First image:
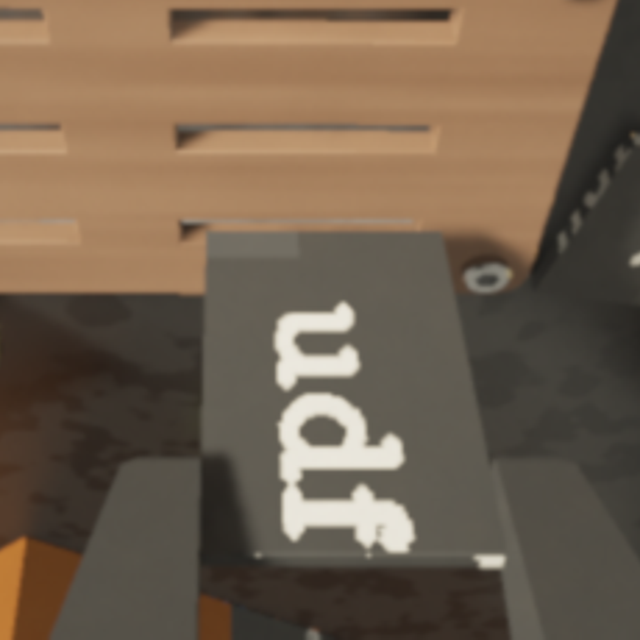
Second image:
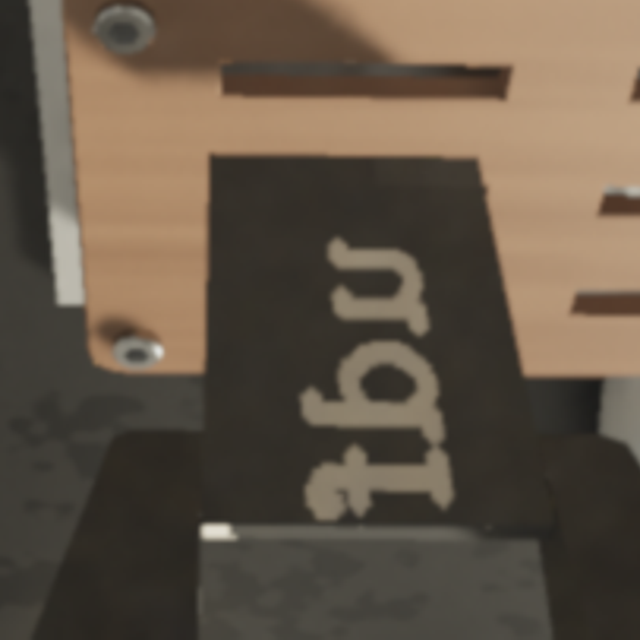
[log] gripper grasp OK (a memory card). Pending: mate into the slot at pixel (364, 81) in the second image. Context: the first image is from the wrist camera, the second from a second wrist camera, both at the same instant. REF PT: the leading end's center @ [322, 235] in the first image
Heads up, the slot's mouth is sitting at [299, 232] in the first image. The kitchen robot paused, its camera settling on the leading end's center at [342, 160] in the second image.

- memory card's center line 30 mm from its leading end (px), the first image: [350, 535]
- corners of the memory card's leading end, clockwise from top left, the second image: [208, 151], [478, 155], [474, 170], [208, 166]
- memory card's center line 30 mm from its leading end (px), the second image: [374, 503]
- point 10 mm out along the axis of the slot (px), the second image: [376, 164]
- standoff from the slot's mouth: 4 mm
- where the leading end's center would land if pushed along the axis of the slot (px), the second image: [338, 125]
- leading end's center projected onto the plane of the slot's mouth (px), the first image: [320, 200]
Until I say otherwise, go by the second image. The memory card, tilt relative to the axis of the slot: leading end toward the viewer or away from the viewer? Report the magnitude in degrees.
toward, 3°
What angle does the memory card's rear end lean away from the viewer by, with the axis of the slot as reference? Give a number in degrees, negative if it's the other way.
3
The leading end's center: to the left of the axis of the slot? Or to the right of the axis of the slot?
left
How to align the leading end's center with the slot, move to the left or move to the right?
right
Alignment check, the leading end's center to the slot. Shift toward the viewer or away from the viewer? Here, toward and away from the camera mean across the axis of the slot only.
toward
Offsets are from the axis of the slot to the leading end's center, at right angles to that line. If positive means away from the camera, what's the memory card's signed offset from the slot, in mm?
+5 mm
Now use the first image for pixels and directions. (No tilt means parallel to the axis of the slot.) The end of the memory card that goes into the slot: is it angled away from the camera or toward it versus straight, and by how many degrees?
Away from the camera, 3°
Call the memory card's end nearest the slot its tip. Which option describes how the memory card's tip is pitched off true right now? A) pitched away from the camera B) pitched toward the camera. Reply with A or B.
A
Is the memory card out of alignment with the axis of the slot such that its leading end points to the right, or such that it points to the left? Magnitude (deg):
0°
